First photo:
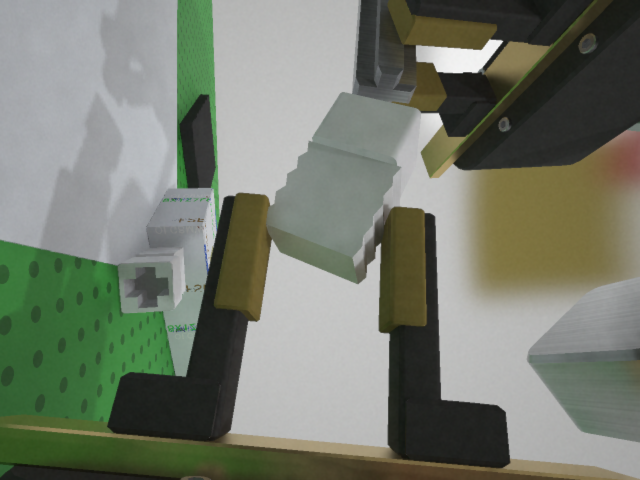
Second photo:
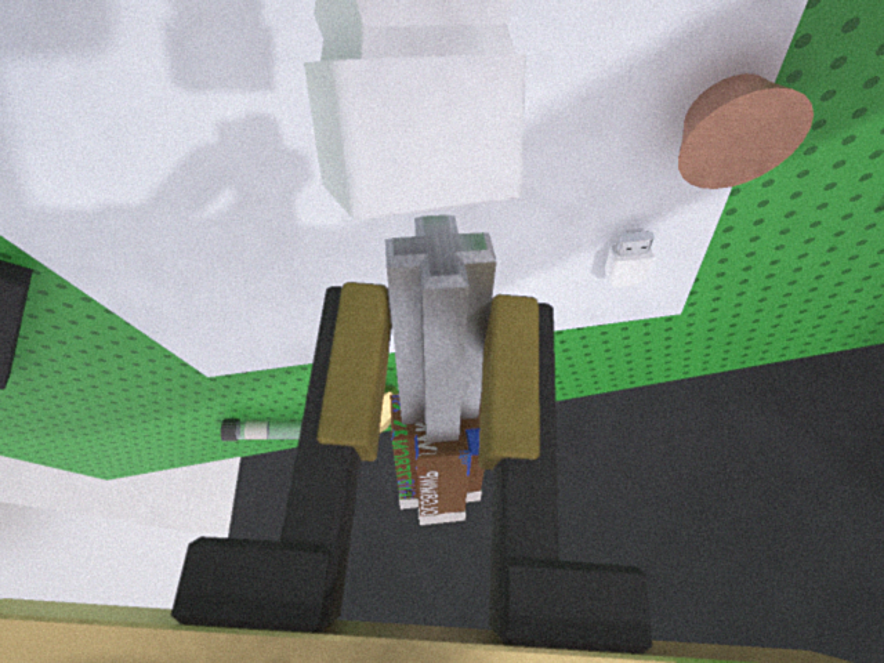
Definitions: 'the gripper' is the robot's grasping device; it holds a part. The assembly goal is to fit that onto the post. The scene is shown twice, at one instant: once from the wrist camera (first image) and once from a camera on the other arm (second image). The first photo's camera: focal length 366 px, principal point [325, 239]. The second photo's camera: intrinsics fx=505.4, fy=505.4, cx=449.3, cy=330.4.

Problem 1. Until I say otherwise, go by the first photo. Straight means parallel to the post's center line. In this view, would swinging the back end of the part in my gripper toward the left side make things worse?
Yes

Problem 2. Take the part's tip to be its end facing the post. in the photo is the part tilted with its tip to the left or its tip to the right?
right

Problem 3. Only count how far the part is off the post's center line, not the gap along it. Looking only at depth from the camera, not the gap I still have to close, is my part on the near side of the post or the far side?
It's on the far side.

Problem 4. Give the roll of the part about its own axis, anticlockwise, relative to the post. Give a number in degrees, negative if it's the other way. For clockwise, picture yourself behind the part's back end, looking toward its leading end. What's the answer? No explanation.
16

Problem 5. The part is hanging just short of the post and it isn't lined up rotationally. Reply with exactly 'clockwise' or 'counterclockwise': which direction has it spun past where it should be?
counterclockwise

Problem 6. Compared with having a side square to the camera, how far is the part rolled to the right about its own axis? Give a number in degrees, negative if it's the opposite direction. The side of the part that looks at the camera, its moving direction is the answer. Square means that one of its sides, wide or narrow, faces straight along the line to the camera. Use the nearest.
-22

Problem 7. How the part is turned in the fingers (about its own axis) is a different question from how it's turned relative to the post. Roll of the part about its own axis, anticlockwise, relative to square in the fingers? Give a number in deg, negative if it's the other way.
12

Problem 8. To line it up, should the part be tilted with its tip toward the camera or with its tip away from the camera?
Tilt it 4° with its tip toward the camera.

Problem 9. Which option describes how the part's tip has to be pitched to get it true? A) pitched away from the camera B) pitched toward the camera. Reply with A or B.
B
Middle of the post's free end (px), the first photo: [383, 94]
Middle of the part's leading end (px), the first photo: [379, 131]
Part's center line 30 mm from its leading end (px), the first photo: [330, 220]
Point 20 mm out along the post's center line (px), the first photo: [381, 156]
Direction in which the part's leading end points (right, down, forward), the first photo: [0.45, -0.82, 0.36]
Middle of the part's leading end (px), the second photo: [415, 190]
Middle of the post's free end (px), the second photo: [439, 243]
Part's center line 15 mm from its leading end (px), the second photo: [406, 64]
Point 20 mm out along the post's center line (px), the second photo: [440, 113]
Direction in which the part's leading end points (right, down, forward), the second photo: [0.03, 0.88, 0.47]
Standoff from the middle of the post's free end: 9.5 mm
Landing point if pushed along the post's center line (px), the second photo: [417, 245]
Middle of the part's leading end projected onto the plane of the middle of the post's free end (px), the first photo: [380, 103]
